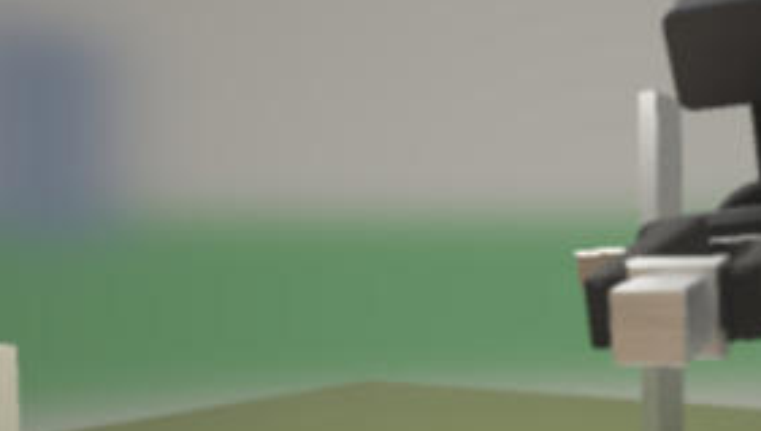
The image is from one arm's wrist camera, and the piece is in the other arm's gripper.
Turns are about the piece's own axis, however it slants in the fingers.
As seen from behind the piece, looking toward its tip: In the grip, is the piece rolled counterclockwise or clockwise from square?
counterclockwise

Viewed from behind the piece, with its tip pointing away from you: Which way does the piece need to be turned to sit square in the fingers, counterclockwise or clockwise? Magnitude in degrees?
clockwise, 4 degrees
